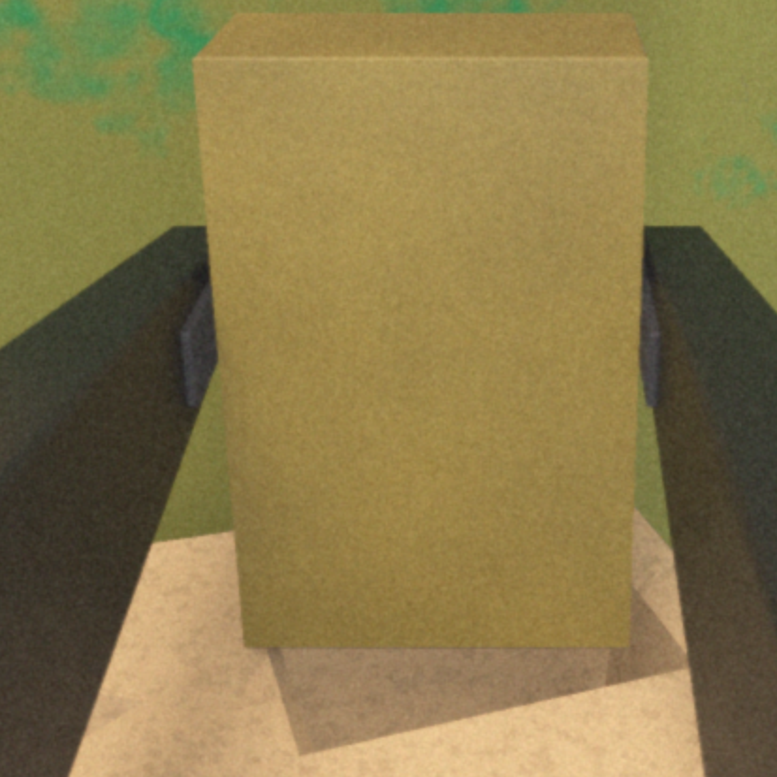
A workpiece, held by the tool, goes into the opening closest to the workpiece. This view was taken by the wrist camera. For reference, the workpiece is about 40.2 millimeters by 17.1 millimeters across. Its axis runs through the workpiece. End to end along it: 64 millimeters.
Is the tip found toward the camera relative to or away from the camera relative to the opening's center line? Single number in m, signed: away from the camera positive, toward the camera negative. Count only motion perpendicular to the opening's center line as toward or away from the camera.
0.001
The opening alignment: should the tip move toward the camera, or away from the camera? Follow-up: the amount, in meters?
Toward, 0.001 m
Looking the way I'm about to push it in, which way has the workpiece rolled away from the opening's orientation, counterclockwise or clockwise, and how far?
Clockwise, 22°.
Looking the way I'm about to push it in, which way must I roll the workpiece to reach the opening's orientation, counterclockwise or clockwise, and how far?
Counterclockwise, 22°.
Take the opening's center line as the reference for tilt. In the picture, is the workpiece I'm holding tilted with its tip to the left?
No
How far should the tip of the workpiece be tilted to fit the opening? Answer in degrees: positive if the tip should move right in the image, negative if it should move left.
-4°
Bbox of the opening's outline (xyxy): [274, 551, 699, 737]
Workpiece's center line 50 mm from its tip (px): (430, 171)
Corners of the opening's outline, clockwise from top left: (274, 613), (619, 551), (699, 652), (315, 737)
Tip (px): (441, 594)
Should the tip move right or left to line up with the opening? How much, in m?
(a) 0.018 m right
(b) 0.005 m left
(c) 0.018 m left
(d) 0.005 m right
d
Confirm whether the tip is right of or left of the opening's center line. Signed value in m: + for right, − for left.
-0.005
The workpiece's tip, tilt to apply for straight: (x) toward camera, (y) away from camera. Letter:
x
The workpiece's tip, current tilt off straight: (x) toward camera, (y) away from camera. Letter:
y
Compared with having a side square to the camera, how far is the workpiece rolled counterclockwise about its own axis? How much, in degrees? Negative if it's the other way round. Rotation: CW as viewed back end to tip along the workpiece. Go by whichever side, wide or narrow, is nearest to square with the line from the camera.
-5
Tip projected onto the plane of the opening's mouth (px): (440, 622)
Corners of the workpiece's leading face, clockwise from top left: (275, 545), (617, 545), (629, 649), (244, 649)
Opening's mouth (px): (486, 633)
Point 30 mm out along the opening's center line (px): (504, 385)
